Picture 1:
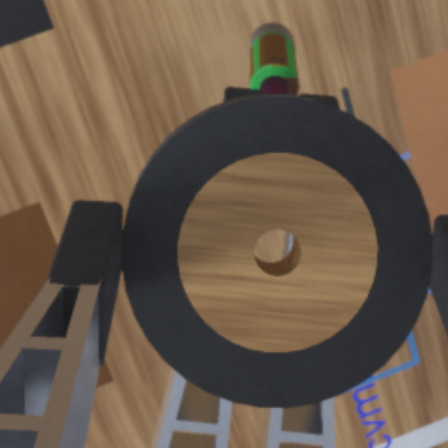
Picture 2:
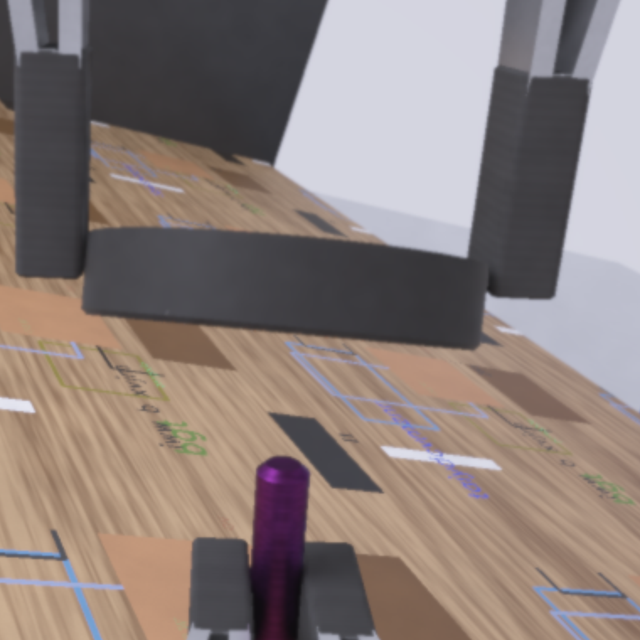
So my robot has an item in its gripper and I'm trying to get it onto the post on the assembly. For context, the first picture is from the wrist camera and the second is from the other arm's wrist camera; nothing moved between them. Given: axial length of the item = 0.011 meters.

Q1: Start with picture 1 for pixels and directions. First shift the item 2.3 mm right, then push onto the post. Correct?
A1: No. Tilt the item's back end 6 degrees left and 18 degrees away from the camera, pivoting on its leading end. Then make that move, and slide it straight on.
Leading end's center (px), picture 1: (270, 240)
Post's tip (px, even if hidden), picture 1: (280, 189)
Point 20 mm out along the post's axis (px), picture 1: (283, 237)
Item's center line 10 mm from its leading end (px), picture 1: (276, 251)
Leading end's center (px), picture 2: (276, 332)
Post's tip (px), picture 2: (283, 463)
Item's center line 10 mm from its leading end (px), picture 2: (283, 261)
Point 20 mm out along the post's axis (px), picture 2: (292, 335)
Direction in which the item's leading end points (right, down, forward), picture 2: [-0.09, 0.99, 0.06]
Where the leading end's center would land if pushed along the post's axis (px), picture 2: (268, 464)
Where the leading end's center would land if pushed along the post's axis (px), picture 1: (269, 191)
